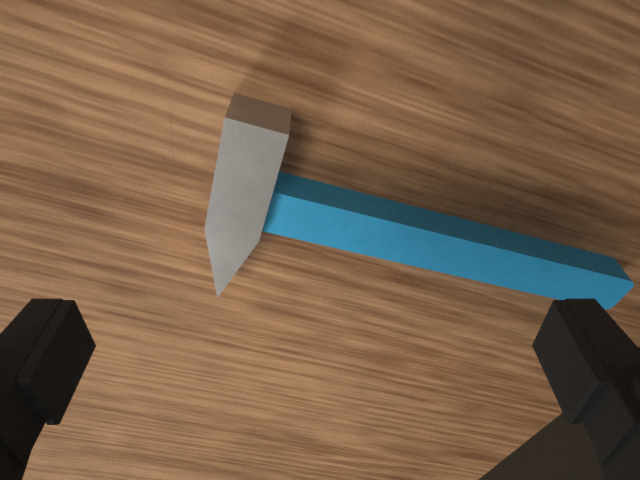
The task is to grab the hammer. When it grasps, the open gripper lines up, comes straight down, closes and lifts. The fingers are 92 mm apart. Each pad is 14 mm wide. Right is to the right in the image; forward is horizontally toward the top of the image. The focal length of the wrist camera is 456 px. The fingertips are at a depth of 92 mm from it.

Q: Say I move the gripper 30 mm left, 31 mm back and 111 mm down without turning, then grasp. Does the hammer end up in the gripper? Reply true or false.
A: true

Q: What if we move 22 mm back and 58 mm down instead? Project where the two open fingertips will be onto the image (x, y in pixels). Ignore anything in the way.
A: (176, 231) and (453, 231)

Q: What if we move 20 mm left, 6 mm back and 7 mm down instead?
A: (17, 318) and (431, 318)

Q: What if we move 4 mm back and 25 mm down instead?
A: (131, 255) and (498, 255)
